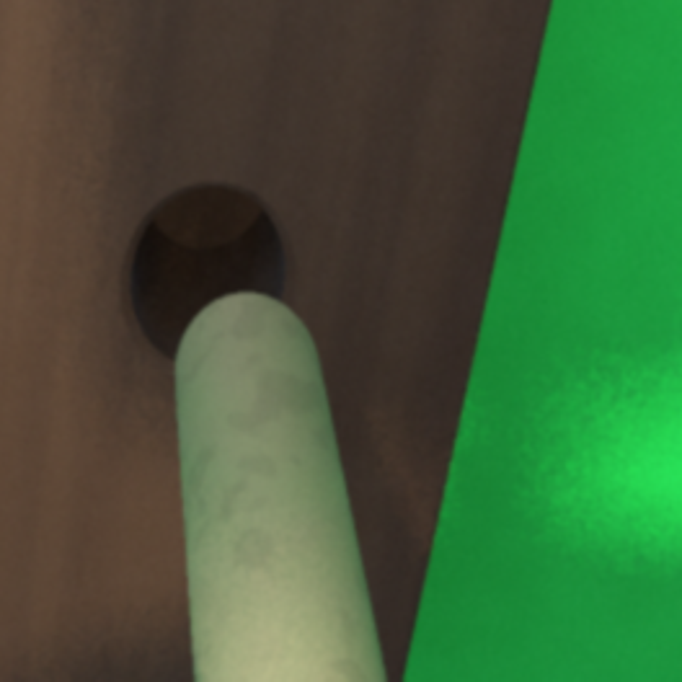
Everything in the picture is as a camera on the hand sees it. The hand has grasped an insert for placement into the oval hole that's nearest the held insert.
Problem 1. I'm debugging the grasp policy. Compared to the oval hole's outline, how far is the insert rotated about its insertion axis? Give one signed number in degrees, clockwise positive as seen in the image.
-12°
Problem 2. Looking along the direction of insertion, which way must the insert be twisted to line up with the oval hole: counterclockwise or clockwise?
clockwise
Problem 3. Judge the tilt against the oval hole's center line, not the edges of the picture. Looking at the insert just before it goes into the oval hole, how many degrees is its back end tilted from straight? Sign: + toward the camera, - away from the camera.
-3°
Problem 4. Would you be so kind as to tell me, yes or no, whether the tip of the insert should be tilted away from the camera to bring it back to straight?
Yes
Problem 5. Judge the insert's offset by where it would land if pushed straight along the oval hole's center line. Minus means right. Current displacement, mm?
-2.9 mm
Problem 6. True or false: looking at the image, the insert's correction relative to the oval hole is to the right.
False
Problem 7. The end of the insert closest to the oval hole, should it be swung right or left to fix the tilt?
It should be swung right.
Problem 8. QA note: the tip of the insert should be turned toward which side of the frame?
Right
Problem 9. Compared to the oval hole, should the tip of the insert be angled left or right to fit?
Right.
